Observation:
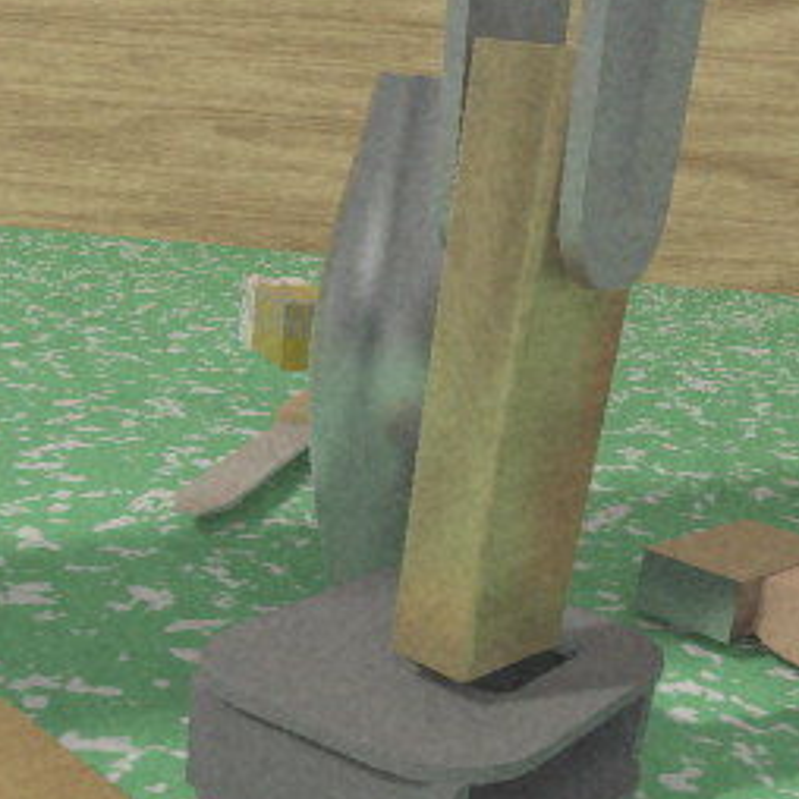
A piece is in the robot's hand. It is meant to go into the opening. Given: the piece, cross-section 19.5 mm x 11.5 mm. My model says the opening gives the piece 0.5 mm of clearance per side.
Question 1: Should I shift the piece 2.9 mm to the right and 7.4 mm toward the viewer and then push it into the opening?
Not yet. That move goes the wrong way. Roll the piece 6° anticlockwise, as seen from its top. Move the piece 2.9 mm to the right and 7.4 mm away from the viewer. Then guide it straight in.
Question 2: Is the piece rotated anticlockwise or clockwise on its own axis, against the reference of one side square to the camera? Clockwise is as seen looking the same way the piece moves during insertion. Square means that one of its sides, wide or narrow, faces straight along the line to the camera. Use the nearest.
clockwise
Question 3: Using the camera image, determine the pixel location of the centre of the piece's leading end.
(475, 645)
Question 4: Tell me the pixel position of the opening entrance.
(499, 652)
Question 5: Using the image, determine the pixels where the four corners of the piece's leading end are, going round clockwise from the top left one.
(385, 647), (487, 610), (563, 643), (463, 685)
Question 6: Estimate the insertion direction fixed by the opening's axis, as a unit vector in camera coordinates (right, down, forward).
[-0.08, 0.90, 0.43]
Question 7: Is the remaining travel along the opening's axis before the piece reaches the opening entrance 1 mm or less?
no
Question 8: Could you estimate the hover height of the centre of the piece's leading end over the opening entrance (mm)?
3.6 mm
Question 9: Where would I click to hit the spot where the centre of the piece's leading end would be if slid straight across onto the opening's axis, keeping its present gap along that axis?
(503, 625)
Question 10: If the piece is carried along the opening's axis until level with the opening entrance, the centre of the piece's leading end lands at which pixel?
(472, 673)
